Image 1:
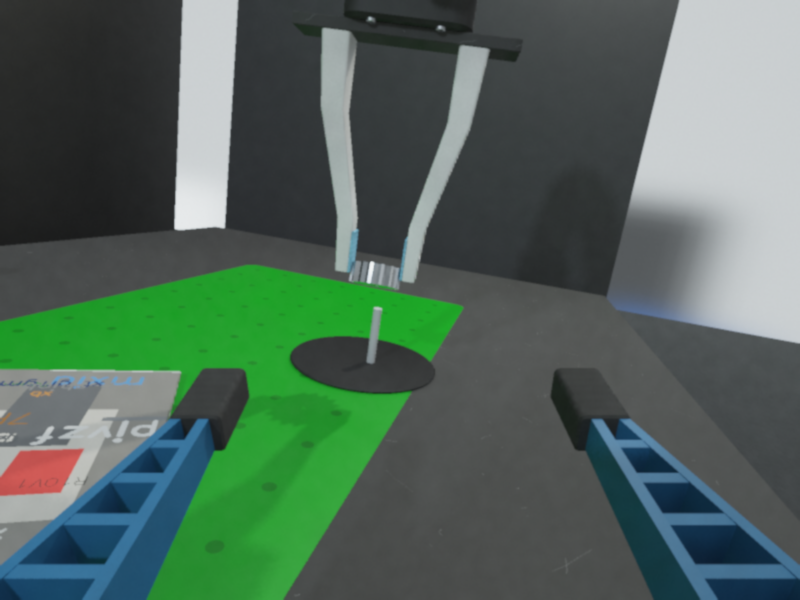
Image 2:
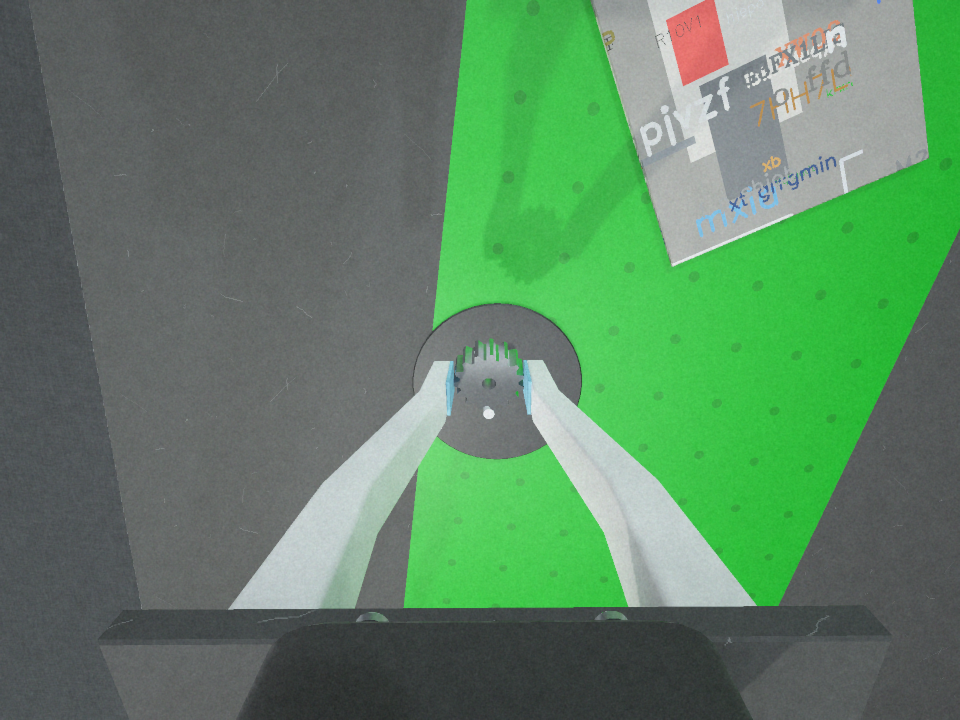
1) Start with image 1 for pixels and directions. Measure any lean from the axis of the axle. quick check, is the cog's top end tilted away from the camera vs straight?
yes

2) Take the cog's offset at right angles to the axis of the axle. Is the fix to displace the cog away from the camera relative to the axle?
Yes

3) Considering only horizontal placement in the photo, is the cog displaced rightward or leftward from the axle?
It's displaced leftward.
